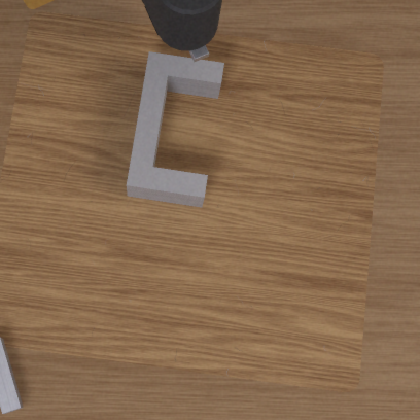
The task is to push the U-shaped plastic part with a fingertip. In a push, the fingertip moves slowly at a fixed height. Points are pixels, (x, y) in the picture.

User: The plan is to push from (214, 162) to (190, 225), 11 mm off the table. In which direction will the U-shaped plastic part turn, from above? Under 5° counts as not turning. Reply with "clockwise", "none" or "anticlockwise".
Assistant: clockwise
